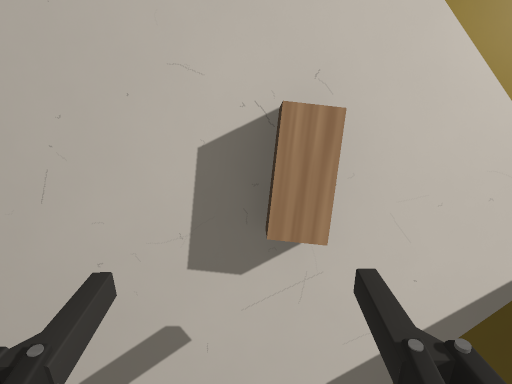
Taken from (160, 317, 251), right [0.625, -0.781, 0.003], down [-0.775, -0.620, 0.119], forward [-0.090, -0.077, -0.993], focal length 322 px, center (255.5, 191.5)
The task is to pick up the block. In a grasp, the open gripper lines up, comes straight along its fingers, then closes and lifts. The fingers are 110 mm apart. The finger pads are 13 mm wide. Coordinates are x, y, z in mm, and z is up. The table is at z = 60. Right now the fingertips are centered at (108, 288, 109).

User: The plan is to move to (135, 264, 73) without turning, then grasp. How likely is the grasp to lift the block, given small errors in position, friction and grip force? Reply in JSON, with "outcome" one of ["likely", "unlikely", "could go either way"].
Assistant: {"outcome": "unlikely"}

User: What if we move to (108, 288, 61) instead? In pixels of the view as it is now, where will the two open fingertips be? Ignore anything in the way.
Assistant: (149, 252) and (330, 249)

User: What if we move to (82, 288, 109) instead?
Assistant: (81, 326) and (317, 323)

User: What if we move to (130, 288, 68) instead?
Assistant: (167, 226) and (358, 224)

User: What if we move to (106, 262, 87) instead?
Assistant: (170, 298) and (375, 296)
